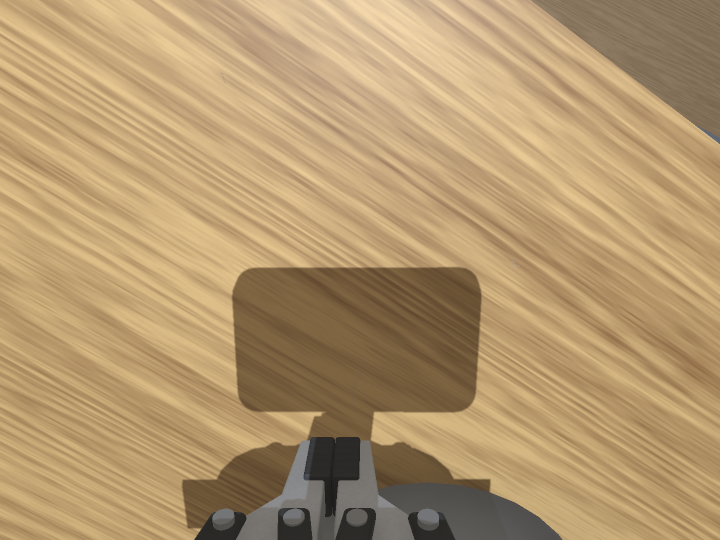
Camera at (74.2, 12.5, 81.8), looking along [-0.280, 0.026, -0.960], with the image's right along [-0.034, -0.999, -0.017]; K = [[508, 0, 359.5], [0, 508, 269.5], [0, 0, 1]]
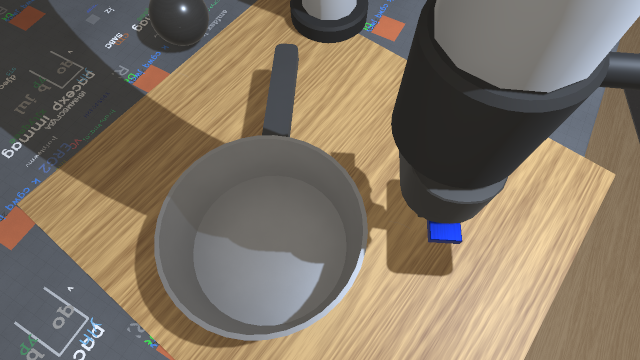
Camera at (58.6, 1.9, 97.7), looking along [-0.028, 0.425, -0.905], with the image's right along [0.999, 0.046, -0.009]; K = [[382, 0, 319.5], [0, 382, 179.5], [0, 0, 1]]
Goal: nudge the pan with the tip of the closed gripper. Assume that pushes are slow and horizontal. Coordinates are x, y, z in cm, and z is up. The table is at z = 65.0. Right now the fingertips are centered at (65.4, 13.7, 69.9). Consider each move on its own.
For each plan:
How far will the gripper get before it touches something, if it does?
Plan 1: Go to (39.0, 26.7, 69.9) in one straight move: About 5.4 cm
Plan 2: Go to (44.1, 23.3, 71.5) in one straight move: About 5.1 cm
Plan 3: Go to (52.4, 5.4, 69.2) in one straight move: About 4.0 cm
